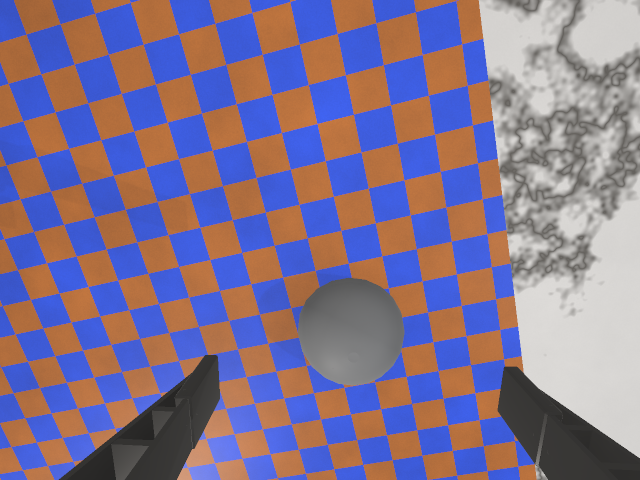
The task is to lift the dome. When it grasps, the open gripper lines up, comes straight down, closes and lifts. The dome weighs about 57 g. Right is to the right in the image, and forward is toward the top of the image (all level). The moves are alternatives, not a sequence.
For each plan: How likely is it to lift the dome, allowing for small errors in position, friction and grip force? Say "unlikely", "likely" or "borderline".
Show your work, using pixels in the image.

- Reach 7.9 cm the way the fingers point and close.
Open fingertips: (266, 293) and (428, 298)
Their height above the table: 2.2 cm
Way in: clear.
The fingers overlap it by 0.4 cm from their tips.
They meet a corner or a slope.
That's too steep for friction to hold.
Answer: unlikely

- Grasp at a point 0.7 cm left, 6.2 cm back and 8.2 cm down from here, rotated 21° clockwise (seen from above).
Open fingertips: (264, 358) and (402, 411)
Their height above the table: 1.9 cm
Way in: clear.
The fingers overlap it by 0.6 cm from their tips.
They meet a corner or a slope.
That's too steep for friction to hold.
Answer: unlikely
